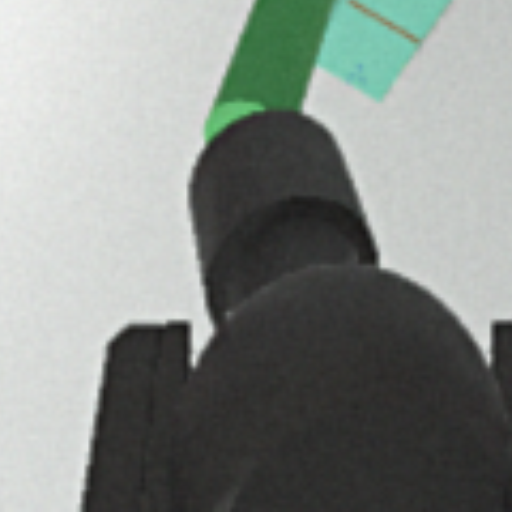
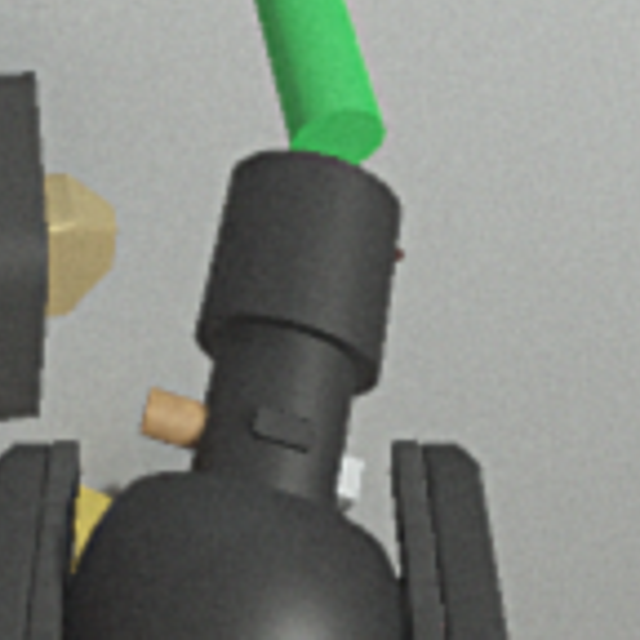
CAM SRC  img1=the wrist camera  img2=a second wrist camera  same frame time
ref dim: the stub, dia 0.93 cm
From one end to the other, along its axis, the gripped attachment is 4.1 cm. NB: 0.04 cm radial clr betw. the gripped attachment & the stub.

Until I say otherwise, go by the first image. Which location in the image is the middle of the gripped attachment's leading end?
[267, 183]

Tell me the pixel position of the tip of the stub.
[246, 139]

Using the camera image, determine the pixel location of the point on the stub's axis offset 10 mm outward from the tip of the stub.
[220, 213]

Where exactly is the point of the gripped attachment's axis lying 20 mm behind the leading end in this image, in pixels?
[305, 325]

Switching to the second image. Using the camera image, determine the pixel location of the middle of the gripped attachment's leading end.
[315, 192]

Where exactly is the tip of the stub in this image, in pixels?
[338, 141]

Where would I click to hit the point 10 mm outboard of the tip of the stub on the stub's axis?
[365, 238]

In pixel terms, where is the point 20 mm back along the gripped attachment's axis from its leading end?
[272, 430]

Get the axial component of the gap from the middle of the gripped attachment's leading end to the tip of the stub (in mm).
5.0

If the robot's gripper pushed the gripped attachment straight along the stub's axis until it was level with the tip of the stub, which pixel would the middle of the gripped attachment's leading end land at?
[303, 144]

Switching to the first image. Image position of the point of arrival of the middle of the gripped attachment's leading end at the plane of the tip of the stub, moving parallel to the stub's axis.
[278, 146]

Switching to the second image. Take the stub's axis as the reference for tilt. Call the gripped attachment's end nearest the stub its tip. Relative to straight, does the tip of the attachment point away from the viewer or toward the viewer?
toward

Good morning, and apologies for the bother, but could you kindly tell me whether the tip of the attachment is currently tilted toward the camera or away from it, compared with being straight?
Toward

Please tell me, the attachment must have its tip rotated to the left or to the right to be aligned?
To the left.

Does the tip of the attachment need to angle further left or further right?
Further left

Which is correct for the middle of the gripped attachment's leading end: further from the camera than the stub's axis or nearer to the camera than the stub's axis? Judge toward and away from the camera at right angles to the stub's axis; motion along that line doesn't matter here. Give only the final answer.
Nearer

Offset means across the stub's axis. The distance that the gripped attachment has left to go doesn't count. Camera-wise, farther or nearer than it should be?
Nearer
